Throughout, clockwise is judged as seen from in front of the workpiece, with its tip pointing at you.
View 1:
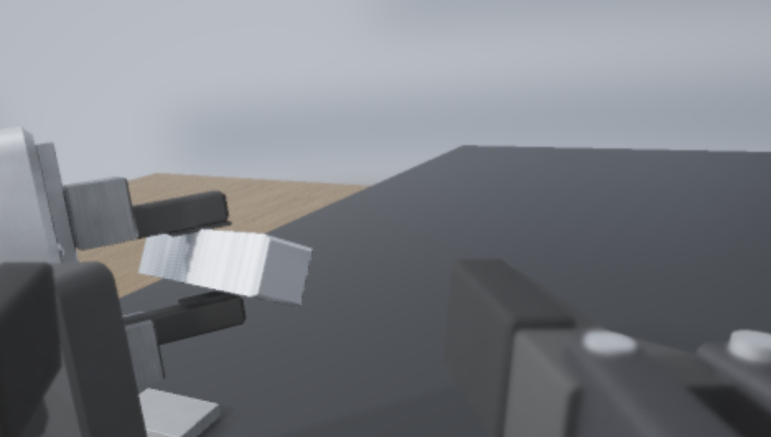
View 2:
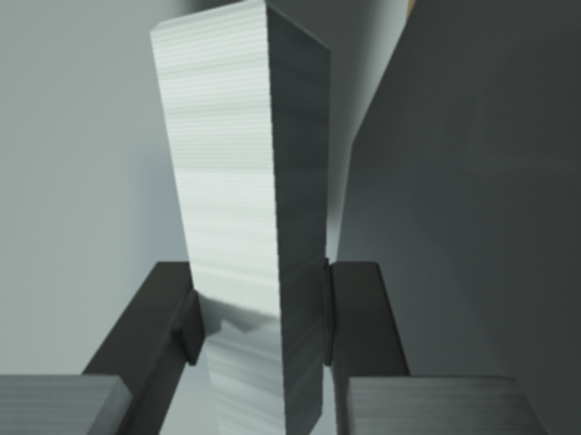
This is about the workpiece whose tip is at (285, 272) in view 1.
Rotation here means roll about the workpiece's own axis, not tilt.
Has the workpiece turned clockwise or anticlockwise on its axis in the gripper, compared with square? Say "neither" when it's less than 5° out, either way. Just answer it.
Clockwise
